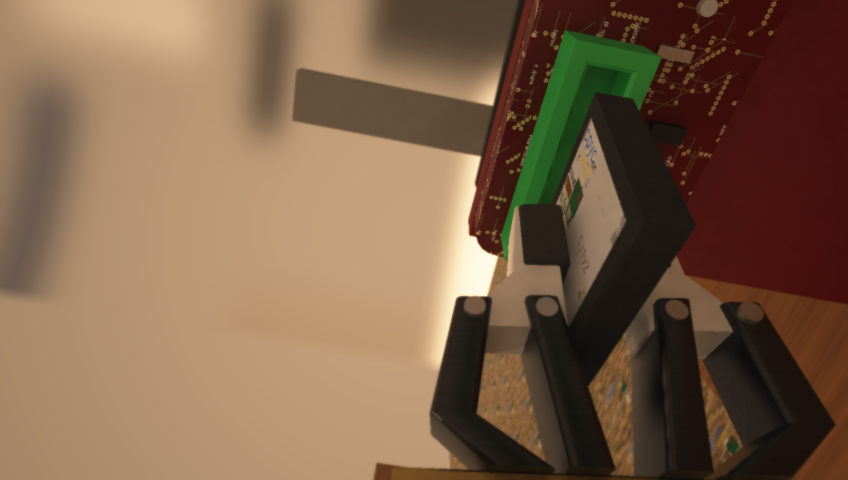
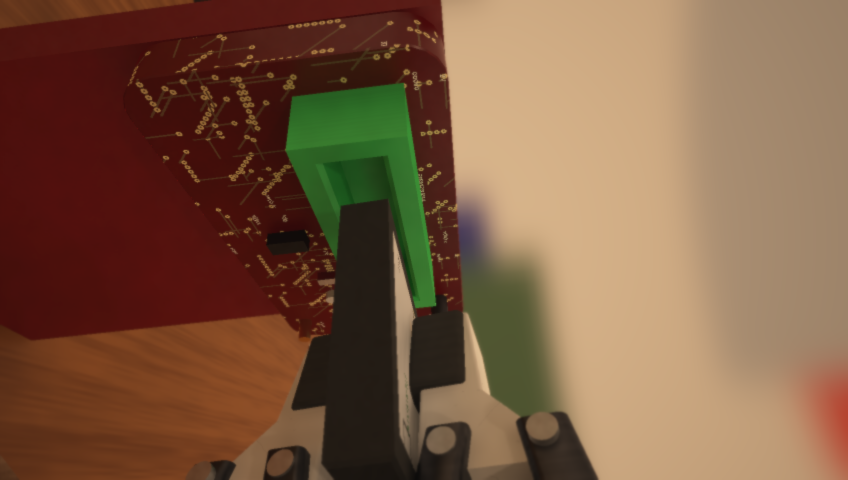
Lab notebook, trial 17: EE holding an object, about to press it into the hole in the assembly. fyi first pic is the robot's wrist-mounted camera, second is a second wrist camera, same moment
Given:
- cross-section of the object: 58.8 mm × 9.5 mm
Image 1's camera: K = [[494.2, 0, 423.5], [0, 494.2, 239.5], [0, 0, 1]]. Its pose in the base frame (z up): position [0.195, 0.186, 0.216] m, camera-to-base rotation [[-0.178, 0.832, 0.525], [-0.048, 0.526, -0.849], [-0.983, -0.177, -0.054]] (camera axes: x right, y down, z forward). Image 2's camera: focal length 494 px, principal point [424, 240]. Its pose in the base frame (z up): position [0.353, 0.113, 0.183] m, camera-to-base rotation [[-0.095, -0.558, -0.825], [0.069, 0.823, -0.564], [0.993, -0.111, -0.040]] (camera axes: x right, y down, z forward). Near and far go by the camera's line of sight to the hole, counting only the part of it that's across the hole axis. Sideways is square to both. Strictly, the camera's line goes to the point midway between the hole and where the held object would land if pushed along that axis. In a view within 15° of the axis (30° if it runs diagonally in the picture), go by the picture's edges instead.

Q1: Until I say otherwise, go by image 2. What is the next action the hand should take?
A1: Swing the object's tail end 10° away from the camera, pivoting on its leading end. Shift the object 3 mm left. Then slide it straight in.

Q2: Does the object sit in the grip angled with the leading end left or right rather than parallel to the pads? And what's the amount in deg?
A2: 3° left

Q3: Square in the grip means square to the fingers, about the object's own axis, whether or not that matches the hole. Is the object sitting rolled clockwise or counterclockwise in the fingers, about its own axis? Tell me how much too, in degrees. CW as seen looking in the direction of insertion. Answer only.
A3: 9° clockwise
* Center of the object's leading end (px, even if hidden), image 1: [573, 189]
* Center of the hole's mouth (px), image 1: [573, 171]
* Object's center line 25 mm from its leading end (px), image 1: [586, 248]
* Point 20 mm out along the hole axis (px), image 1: [588, 200]
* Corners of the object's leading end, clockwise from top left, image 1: [596, 93], [628, 99], [555, 263], [530, 258]
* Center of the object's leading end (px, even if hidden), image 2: [391, 291]
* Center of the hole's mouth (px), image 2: [378, 246]
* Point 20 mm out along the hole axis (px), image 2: [380, 317]
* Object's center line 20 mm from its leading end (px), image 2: [393, 366]
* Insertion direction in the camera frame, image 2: [-0.07, -0.82, 0.56]
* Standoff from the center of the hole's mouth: 14 mm
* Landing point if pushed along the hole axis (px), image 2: [389, 244]
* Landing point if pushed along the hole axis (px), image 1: [564, 170]

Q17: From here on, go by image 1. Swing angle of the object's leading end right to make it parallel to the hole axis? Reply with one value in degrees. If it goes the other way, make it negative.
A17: -7

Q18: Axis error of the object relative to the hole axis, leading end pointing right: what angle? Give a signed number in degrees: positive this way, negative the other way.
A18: 7
